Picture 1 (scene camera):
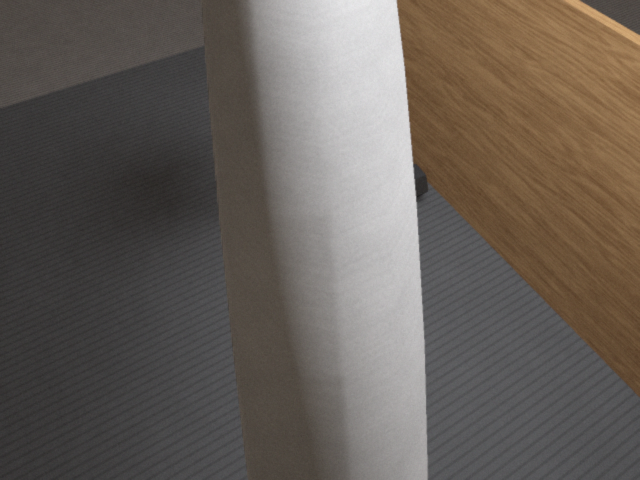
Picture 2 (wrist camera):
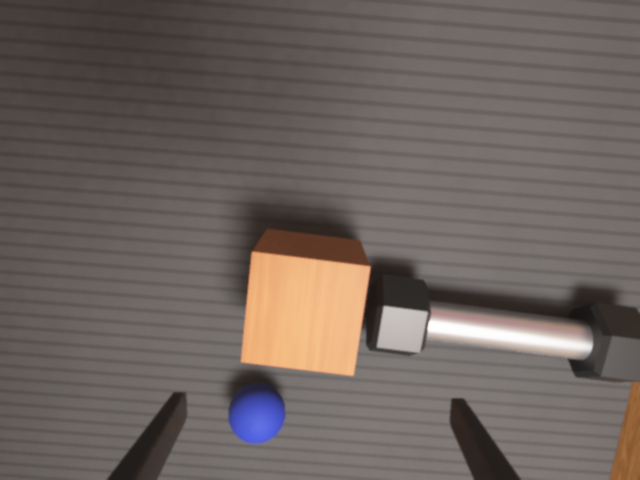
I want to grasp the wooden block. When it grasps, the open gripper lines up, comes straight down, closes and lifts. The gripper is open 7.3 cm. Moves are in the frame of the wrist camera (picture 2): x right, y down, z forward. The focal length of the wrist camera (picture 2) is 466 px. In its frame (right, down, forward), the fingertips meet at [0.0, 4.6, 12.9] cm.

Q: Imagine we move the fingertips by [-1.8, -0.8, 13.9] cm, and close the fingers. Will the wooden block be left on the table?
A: Yes.

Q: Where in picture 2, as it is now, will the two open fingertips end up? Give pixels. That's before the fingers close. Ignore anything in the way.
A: [223, 304] and [350, 307]

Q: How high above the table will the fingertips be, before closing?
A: 3.7 cm

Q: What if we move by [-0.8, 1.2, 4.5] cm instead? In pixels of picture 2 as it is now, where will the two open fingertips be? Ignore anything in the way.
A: [201, 393] and [396, 397]

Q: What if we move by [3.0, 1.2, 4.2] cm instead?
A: [302, 395] and [501, 400]
